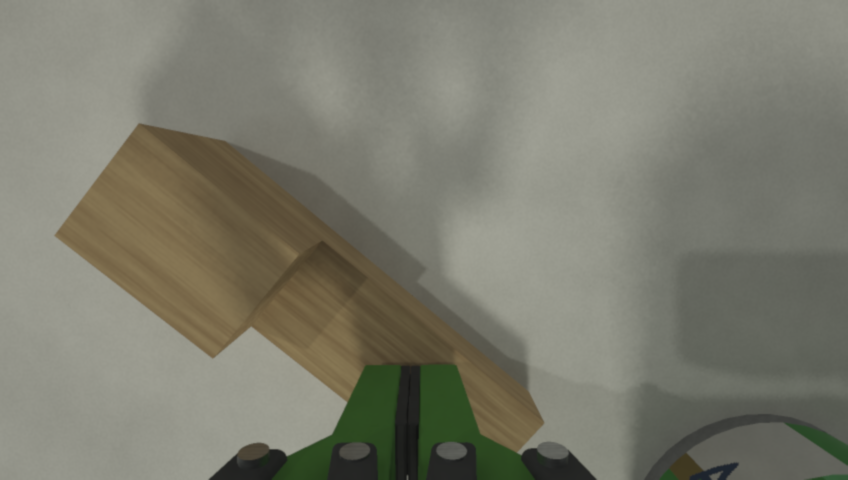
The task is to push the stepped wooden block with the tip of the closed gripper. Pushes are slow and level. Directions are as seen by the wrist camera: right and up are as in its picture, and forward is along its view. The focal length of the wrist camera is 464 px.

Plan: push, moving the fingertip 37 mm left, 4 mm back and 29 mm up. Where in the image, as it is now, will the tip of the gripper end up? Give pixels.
(251, 272)

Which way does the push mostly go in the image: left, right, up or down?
left

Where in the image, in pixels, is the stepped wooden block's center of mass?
(309, 296)

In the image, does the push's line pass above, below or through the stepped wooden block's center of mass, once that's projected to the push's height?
Through it

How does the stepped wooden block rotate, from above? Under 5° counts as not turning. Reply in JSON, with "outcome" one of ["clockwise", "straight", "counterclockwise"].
{"outcome": "straight"}

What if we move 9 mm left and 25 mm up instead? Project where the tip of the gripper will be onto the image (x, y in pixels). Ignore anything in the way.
(375, 288)
